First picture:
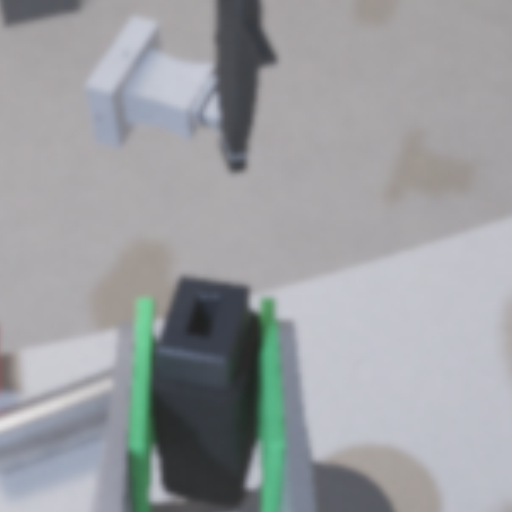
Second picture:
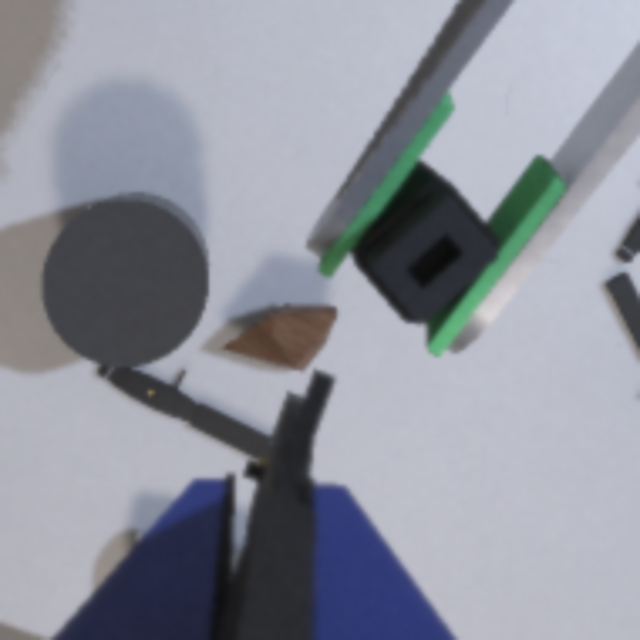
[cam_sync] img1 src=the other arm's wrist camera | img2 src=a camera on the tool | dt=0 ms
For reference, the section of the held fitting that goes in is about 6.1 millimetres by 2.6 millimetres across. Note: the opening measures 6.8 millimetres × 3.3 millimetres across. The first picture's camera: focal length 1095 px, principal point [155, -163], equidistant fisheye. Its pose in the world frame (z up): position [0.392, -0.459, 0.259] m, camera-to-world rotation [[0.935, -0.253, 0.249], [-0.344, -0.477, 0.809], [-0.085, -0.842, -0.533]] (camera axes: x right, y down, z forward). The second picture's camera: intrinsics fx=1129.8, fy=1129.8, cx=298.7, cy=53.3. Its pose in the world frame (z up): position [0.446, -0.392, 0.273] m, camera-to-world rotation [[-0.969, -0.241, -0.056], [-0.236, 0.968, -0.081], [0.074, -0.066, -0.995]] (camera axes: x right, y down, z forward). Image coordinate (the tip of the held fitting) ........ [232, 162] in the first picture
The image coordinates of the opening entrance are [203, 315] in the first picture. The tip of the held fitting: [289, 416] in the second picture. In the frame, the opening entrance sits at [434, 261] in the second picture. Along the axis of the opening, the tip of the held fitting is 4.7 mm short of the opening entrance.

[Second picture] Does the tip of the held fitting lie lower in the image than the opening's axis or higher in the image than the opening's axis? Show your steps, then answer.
Tip at [289, 416], opening at [434, 261]
Gap along the axis ≈ 4.7 mm
Pushed straight in, it lands at [289, 404]
Its miss has a component of 142.3 px down in the image
Scale that way ≈ 8.15 px/mm
Offset = 142.3 / 8.15 = 17.5 mm
So: lower
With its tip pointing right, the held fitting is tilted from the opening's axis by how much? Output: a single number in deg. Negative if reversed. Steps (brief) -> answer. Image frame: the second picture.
Tip at [289, 416]
50 mm back along its center line: [265, 601]
If it were straight, that would be at [288, 628]
The difference has a component of 23.0 px left
At about 13.45 px/mm, that's 23.0 / 13.45 = 1.7 mm
Its rear end leans asin(1.7 / 50) = 2° that way, so its tip points right
So: 2
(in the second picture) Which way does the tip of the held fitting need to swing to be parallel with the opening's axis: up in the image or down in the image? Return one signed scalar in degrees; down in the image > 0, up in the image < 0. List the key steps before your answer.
Tip at [289, 416]
50 mm back along its center line: [265, 601]
If it were straight, that would be at [288, 628]
The difference has a component of 26.2 px up in the image
At about 13.48 px/mm, that's 26.2 / 13.48 = 1.9 mm
Its rear end leans asin(1.9 / 50) = 2° that way, so its tip points down in the image
So: -2
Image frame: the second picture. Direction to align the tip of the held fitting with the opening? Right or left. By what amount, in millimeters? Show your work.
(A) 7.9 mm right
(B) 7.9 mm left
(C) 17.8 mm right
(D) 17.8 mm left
Tip at [289, 416], opening at [434, 261]
Gap along the axis ≈ 4.7 mm
Pushed straight in, it lands at [289, 404]
Its miss has a component of 144.7 px left
Scale that way ≈ 8.13 px/mm
Offset = 144.7 / 8.13 = 17.8 mm
So: C
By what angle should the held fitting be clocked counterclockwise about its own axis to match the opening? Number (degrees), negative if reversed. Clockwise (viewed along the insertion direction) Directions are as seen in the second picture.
-29
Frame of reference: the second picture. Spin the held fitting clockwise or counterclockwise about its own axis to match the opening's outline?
clockwise
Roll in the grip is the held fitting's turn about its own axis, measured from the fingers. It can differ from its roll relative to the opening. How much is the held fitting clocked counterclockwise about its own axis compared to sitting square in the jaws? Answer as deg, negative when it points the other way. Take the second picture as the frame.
-17
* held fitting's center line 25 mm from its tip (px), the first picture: [237, 28]
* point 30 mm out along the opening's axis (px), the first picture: [194, 156]
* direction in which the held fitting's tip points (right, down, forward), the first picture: [0.01, 0.88, 0.47]
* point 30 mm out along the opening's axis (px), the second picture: [473, 316]
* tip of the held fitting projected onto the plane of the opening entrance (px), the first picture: [232, 184]
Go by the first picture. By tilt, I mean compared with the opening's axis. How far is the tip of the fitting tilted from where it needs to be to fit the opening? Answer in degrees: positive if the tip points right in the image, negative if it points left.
-3°
